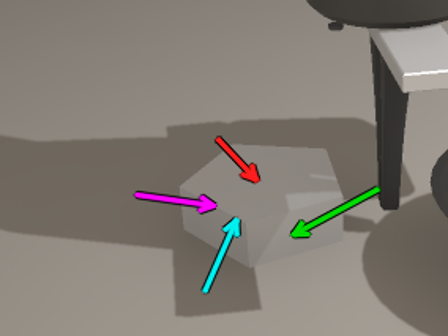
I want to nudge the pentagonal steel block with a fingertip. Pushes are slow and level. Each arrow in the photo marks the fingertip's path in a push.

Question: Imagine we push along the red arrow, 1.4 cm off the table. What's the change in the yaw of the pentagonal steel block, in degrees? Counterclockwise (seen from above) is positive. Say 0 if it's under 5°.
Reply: 0
